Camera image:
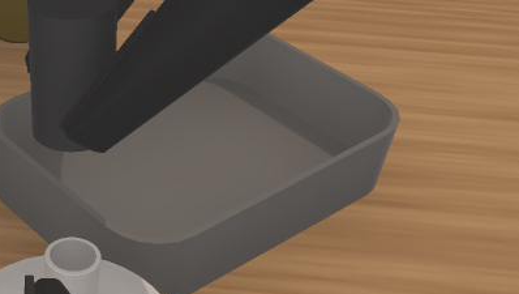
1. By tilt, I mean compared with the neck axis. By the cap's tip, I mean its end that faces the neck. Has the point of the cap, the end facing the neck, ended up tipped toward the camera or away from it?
Toward the camera
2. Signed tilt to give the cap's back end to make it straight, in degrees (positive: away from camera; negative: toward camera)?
-4°
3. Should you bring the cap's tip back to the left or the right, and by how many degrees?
The left, 3°
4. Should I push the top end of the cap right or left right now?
Right
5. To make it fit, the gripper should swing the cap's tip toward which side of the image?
Left
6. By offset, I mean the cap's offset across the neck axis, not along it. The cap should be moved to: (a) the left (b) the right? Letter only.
b
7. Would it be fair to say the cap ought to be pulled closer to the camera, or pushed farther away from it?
pulled
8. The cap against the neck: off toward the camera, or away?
away
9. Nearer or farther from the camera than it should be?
farther
